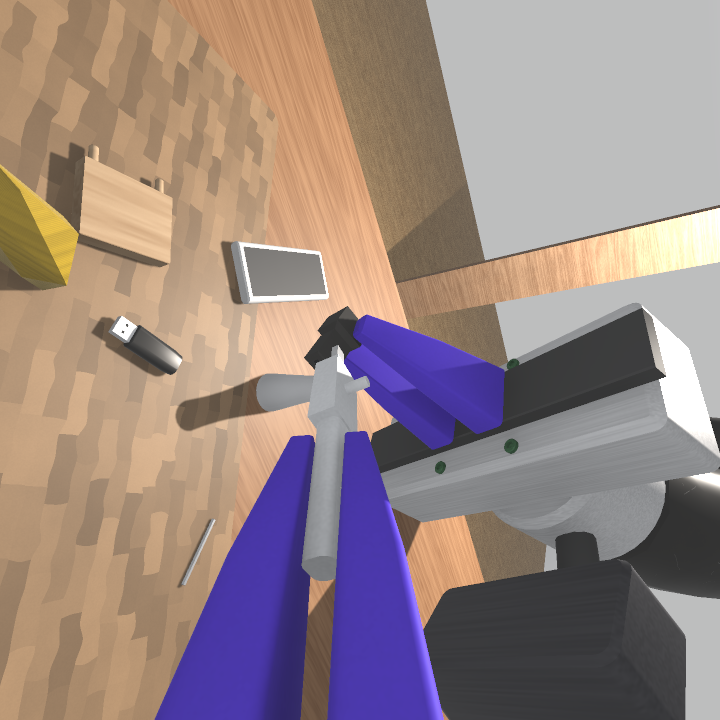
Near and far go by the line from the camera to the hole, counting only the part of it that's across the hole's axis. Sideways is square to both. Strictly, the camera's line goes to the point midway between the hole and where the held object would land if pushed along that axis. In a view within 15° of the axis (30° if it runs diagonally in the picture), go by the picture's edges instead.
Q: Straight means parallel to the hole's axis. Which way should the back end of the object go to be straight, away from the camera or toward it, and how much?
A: Away from the camera, 19 degrees.
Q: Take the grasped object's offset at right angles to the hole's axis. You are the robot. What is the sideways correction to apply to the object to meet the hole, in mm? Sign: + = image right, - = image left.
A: -2 mm
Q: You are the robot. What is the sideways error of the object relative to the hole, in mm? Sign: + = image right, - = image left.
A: +2 mm
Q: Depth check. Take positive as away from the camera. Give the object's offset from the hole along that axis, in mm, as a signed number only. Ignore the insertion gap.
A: -13
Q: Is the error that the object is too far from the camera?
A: No
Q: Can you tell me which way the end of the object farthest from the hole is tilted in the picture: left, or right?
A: Right
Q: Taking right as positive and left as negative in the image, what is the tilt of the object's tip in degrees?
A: -16°
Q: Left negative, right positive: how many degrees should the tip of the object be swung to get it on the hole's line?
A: 16°
